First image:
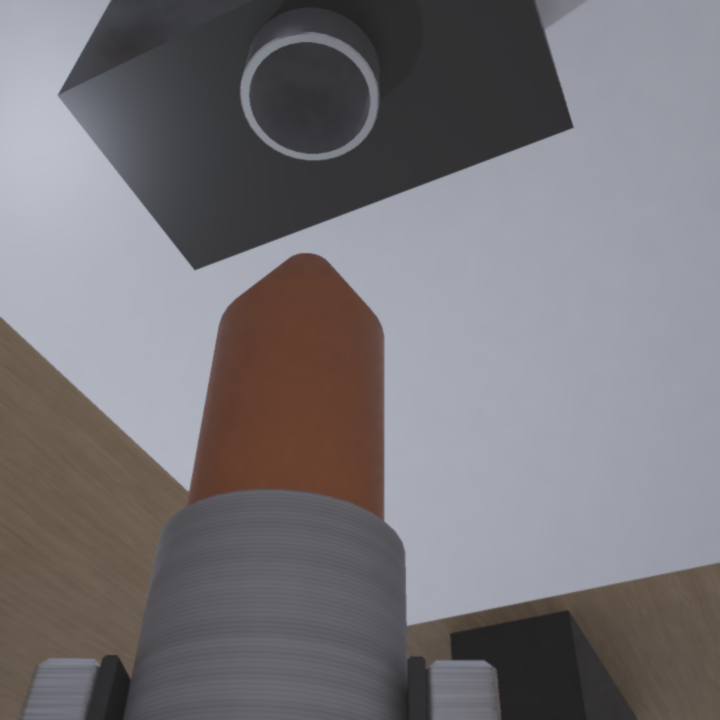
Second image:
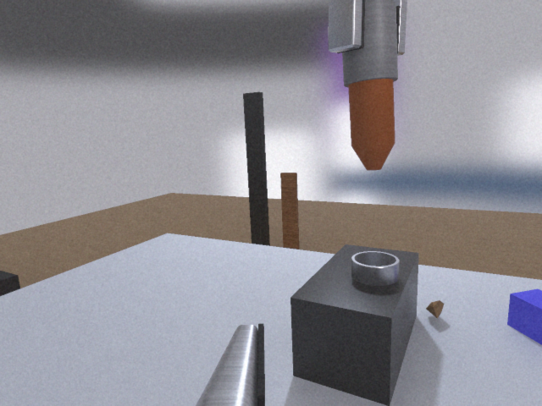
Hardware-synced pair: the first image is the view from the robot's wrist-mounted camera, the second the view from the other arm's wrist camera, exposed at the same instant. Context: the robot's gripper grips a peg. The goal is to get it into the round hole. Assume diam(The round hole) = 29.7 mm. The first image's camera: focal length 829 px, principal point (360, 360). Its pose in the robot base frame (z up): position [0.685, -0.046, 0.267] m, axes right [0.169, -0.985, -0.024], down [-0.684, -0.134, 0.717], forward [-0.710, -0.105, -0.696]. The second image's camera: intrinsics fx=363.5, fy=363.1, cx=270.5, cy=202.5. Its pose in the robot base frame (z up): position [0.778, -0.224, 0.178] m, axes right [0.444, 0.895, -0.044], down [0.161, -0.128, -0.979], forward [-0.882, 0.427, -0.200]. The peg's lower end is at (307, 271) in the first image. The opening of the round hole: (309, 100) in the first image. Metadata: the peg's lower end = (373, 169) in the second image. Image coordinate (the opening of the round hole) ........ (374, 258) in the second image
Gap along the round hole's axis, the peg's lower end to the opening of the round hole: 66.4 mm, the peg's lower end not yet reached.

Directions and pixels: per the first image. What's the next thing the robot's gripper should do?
Tilt the peg's rear end 3° toward the viewer, pivoting on its tip. Shift the peg 3.8 mm to the left and 1.7 mm away from the viewer. Then push it straight in.
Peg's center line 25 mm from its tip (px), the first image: (298, 373)
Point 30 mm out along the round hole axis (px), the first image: (300, 169)
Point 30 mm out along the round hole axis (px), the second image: (375, 219)
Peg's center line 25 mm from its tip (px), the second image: (372, 133)
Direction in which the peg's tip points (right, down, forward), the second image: [0.08, 0.98, 0.15]
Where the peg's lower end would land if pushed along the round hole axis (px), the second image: (372, 260)
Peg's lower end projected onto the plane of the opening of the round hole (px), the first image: (326, 96)
